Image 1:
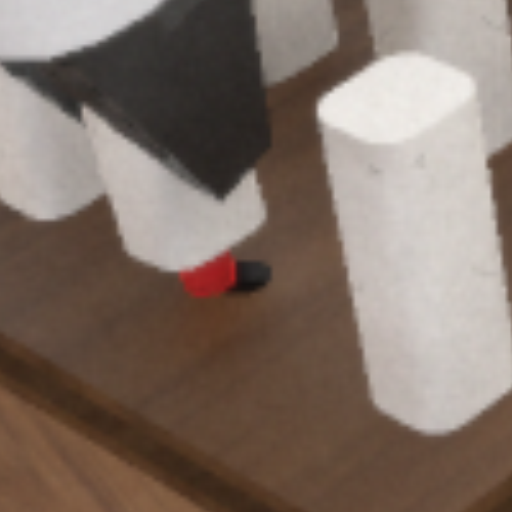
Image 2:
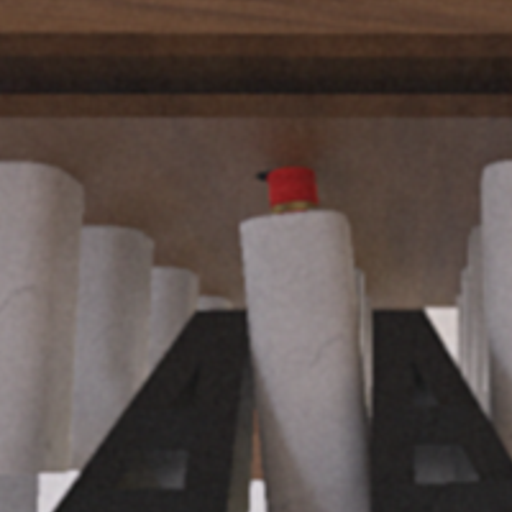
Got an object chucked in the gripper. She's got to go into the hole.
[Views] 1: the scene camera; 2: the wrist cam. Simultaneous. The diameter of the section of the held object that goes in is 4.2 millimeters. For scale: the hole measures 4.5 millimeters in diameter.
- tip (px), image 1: (211, 282)
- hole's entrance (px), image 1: (244, 277)
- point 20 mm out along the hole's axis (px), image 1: (198, 66)
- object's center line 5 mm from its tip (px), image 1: (195, 229)
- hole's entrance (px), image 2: (280, 177)
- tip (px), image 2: (291, 174)
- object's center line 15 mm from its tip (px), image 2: (307, 342)
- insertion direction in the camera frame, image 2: [-0.02, -0.99, 0.17]
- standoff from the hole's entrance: 0.4 mm
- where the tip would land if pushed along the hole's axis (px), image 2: (291, 170)
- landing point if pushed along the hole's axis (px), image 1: (212, 285)
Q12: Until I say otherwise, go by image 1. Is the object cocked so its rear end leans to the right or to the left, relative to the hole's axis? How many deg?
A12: 4 degrees left
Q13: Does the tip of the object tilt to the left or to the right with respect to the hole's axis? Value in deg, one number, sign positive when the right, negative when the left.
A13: +4
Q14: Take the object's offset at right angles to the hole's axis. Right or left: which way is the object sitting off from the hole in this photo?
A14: left
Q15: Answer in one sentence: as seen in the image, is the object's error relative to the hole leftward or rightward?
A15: Its error is leftward.
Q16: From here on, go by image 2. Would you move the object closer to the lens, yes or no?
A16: No
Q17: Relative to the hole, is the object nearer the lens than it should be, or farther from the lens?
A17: Nearer
